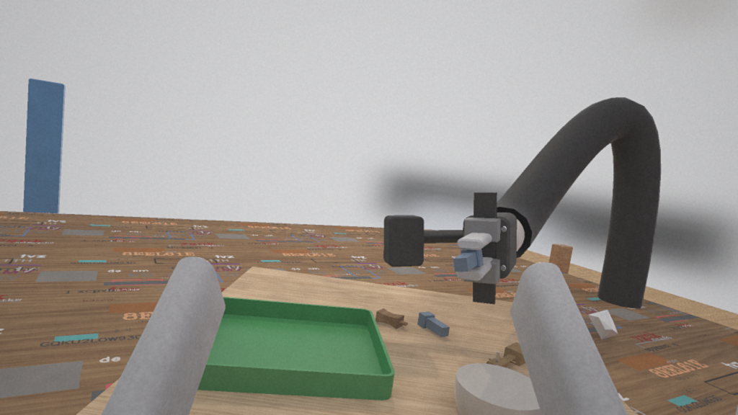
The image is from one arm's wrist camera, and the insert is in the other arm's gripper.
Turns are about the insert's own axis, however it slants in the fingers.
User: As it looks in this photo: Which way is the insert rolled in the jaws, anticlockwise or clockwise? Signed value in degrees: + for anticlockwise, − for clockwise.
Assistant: 8
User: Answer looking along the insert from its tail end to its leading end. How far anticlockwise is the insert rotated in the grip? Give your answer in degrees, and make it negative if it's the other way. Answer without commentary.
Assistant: -8
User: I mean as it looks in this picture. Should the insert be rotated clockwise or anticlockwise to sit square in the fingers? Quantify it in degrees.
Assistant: Clockwise, 8 deg
